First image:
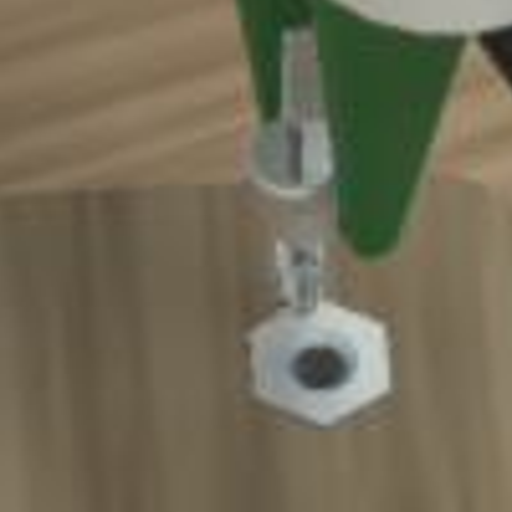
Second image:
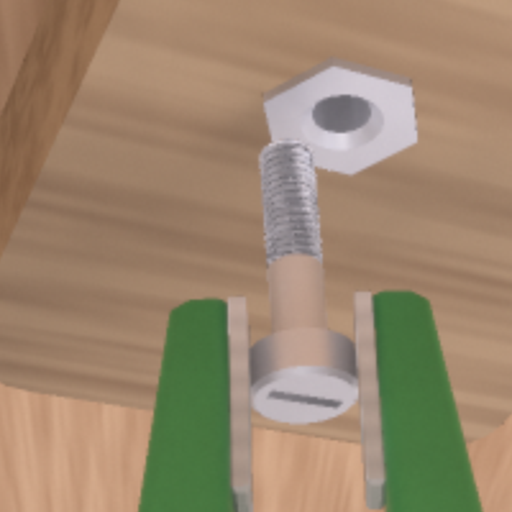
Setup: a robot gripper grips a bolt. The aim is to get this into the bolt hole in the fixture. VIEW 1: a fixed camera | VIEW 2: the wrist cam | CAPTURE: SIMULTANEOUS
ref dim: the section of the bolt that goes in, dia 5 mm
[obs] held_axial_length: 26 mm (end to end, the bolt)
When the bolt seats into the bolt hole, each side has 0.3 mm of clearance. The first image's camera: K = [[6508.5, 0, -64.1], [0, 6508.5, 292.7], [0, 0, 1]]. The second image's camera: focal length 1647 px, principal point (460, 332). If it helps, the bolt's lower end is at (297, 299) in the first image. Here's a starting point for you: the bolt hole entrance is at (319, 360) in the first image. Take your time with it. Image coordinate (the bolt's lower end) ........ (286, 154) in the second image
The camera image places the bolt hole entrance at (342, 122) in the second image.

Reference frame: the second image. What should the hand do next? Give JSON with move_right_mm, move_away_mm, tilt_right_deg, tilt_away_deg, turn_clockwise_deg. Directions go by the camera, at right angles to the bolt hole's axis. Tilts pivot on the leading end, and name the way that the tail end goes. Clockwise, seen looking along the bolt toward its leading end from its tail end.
{"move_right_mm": 5.3, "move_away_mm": 0.5, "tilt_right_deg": -1, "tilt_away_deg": -2, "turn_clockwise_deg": 0}
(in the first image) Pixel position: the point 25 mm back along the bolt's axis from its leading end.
(295, 157)
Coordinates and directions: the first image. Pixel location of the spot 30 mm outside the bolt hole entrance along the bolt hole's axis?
(325, 182)
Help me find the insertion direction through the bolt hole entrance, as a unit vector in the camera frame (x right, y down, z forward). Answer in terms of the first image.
[0.03, 0.58, 0.82]
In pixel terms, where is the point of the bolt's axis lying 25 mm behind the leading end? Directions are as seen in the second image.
(304, 394)
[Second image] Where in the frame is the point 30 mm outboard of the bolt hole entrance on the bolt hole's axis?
(364, 400)
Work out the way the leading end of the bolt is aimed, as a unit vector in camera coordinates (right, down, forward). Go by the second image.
[-0.11, -0.86, 0.51]
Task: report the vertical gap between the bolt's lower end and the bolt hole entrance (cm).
0.37 cm
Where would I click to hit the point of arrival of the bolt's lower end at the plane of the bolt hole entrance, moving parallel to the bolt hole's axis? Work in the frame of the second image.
(284, 122)
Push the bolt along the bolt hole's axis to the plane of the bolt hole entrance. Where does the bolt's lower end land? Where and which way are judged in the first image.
(297, 320)
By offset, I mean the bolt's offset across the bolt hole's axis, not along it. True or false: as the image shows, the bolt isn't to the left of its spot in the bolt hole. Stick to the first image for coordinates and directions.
False
